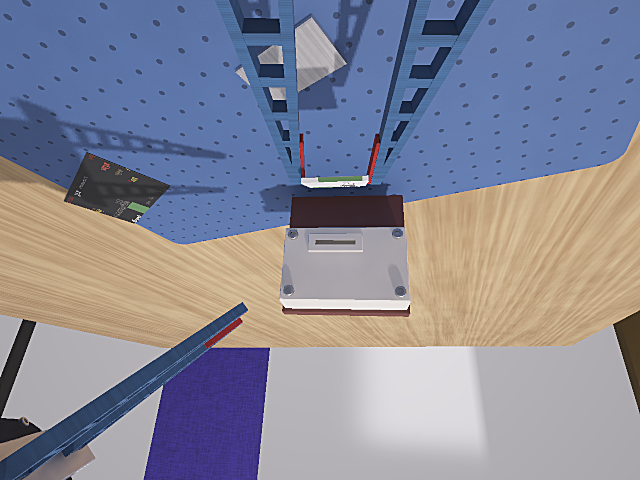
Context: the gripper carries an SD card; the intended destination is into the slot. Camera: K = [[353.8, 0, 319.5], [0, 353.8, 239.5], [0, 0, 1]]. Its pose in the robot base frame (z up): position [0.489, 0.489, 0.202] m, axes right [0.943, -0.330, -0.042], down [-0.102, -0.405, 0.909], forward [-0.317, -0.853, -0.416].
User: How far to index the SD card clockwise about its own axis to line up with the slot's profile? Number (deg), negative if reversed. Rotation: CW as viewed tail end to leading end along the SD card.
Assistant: 1

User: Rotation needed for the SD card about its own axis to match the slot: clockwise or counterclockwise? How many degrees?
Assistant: clockwise, 1°

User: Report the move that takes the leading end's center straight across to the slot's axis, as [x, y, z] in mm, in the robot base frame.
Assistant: [-5.4, 1.3, -3.3]

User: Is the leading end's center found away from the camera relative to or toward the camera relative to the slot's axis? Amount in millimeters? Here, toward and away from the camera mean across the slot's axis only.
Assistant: toward, 4.0 mm

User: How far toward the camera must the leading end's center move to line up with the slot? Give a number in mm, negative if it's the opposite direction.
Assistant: -4.0

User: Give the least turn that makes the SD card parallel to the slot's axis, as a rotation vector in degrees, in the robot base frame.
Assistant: [-29, 7, 1]

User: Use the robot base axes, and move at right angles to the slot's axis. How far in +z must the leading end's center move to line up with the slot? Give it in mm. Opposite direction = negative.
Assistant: -3.3

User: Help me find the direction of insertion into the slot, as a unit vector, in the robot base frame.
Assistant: [-0.23, -0.97, 0.00]

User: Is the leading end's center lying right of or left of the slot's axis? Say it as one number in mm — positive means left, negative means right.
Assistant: -5.1

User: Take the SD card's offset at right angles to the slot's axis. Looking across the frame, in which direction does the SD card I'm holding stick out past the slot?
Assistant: To the right.

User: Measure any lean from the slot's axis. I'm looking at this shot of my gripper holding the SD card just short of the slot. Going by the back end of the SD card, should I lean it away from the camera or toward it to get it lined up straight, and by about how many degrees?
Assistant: Away from the camera, 30°

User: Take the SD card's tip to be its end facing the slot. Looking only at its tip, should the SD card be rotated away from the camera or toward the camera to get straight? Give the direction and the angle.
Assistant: Toward the camera, 30°

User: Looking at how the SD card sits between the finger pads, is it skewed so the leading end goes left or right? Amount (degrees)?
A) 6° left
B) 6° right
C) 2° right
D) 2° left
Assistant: B

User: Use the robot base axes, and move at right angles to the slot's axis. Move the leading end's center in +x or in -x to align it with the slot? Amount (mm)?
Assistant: -x, 5.4 mm

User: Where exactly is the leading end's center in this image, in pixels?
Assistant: (337, 184)

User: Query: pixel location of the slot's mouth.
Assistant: (335, 242)

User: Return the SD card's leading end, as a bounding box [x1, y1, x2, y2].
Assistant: [310, 181, 365, 188]

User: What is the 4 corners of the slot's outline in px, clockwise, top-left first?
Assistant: (315, 239), (355, 239), (355, 244), (315, 244)

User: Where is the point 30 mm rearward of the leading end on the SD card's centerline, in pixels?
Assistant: (334, 179)

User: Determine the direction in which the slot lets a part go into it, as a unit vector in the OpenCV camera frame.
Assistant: [0.10, 0.42, 0.90]

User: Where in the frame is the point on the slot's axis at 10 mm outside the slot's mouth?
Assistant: (334, 235)

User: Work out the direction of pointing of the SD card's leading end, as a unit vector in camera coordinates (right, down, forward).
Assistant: [0.09, -0.10, 0.99]
